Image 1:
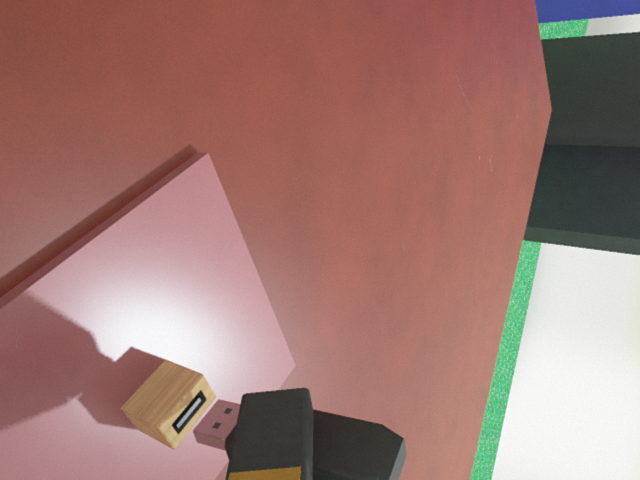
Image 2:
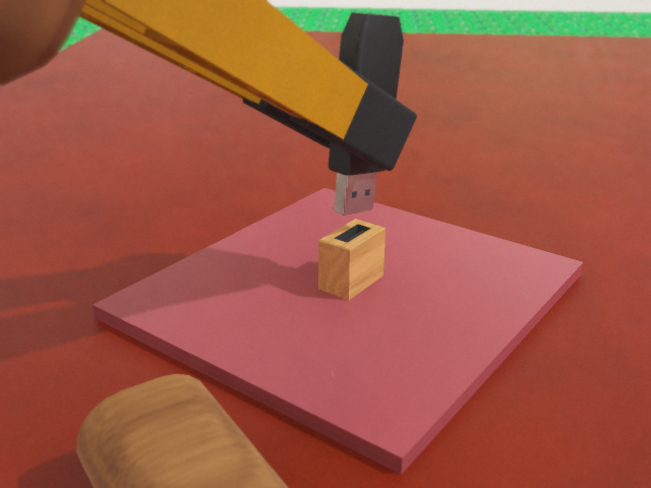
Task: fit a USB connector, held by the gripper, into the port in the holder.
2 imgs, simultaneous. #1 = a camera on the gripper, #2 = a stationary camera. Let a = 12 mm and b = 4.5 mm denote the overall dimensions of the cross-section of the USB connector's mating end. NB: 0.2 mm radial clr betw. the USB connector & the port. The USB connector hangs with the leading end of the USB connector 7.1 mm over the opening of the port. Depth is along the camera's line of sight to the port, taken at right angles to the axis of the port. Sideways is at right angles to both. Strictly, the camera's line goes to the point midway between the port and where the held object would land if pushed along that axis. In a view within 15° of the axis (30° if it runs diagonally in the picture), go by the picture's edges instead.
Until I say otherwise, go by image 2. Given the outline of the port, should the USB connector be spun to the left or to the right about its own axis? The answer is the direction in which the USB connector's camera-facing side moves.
right

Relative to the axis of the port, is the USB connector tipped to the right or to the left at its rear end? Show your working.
Tip at [353, 210]
50 mm back along its center line: [373, 29]
If it were straight, that would be at [357, 31]
The difference has a component of 16.7 px to the right
At about 3.86 px/mm, that's 16.7 / 3.86 = 4.3 mm
Its rear end leans asin(4.3 / 50) = 5° that way, so its tip points to the left
Final answer: right

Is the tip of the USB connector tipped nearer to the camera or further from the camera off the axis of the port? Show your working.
If it were straight, the USB connector would be seen about 66° from end-on
It's seen about 74° from end-on
Its rear end leans 74 - 66 = 8° further from the camera, so its tip points nearer to the camera
Final answer: nearer
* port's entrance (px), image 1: [189, 411]
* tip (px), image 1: [207, 420]
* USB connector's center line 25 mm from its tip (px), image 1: [286, 440]
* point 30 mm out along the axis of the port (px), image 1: [272, 451]
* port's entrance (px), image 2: [352, 233]
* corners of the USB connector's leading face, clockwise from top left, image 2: [332, 211], [362, 205], [373, 210], [343, 215]
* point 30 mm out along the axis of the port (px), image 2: [355, 133]
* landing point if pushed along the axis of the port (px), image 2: [352, 233]
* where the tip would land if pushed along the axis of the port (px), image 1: [189, 411]
